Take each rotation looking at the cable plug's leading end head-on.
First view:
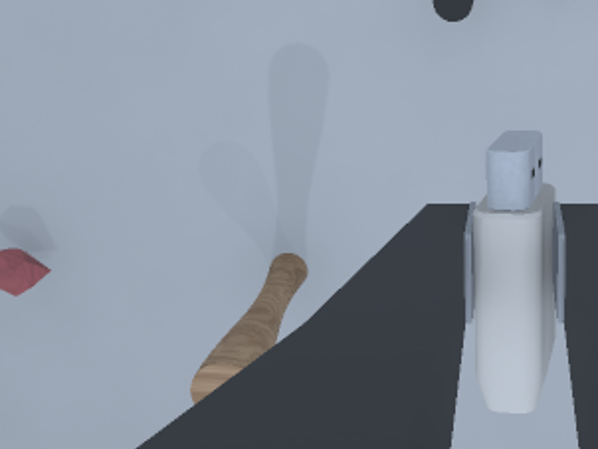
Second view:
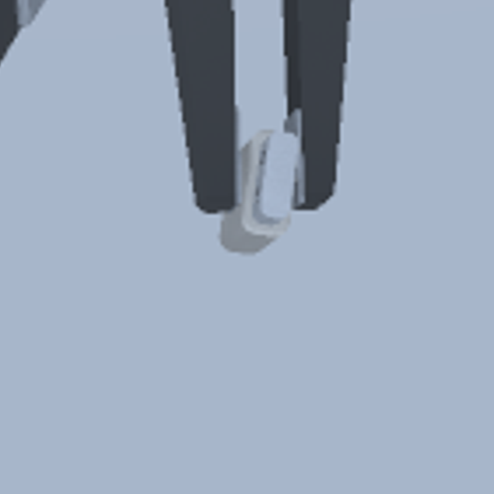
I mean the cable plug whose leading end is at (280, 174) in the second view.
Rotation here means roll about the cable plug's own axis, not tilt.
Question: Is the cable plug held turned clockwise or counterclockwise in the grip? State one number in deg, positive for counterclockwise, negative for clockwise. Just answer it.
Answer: -9

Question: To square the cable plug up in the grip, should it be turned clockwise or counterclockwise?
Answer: Counterclockwise
